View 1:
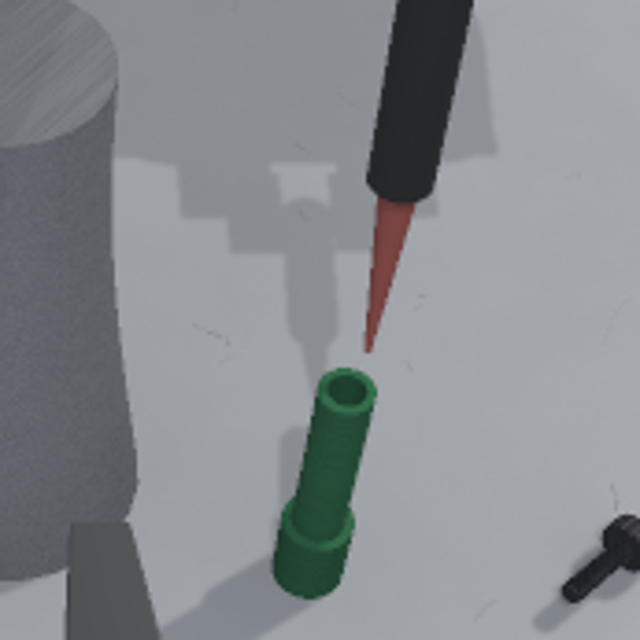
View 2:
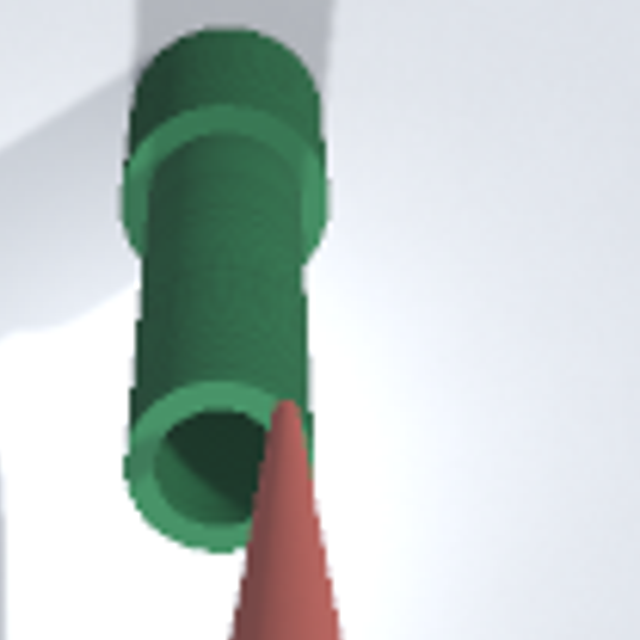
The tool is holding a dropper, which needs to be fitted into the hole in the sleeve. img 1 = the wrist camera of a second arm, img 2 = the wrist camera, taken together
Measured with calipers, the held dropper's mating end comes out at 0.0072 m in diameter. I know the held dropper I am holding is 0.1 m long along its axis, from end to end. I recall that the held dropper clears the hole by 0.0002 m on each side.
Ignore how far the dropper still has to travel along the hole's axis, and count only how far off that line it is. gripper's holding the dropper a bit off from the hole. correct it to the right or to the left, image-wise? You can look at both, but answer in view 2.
to the left
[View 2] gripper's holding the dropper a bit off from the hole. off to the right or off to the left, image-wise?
to the right
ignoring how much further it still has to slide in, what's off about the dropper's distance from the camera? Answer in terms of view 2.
it's too close
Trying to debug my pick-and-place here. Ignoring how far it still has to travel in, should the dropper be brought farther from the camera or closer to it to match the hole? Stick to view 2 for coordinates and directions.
Farther
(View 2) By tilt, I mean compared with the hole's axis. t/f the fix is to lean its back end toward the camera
false
